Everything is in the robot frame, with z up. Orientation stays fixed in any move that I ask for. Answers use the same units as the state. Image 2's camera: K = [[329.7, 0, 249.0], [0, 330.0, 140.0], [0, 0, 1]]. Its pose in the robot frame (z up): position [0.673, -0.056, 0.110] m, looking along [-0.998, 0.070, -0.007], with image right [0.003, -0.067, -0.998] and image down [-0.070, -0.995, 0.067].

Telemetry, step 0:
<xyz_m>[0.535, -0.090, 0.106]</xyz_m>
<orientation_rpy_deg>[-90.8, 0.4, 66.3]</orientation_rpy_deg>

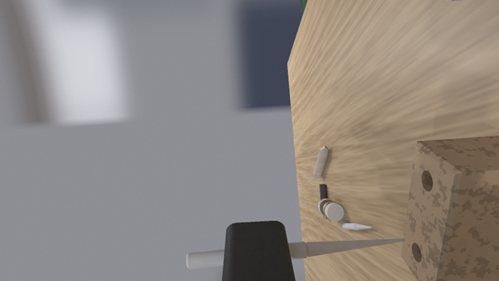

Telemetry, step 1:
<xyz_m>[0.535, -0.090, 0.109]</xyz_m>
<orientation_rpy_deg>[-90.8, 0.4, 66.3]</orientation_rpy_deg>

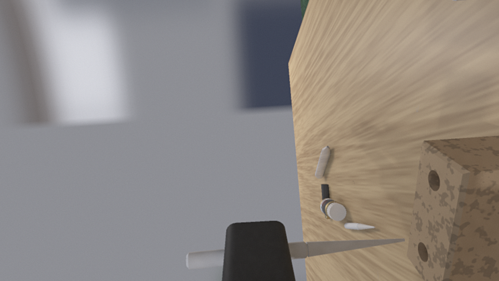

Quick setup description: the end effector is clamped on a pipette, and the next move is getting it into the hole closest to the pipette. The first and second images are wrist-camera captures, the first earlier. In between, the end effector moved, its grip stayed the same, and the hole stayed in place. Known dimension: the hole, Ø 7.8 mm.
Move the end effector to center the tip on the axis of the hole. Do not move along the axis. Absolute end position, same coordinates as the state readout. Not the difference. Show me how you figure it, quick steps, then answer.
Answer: Now at [0.535, -0.090, 0.109]
Move by [-0.002, -0.006, 0.000]
x: 0.535 - 0.002 = 0.533
y: -0.090 - 0.006 = -0.096
z: 0.109 + 0.000 = 0.109
Answer: [0.533, -0.096, 0.109]
